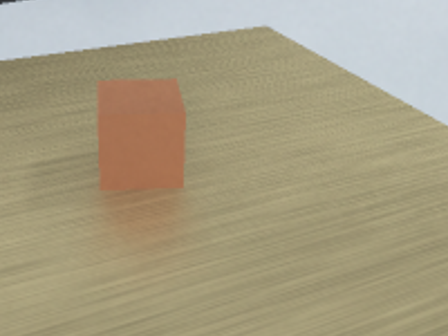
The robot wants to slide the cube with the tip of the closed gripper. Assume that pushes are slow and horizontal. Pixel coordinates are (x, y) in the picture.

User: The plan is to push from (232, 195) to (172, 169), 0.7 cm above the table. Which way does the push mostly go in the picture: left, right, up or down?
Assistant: left

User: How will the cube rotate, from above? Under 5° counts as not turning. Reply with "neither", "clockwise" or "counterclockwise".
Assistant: neither
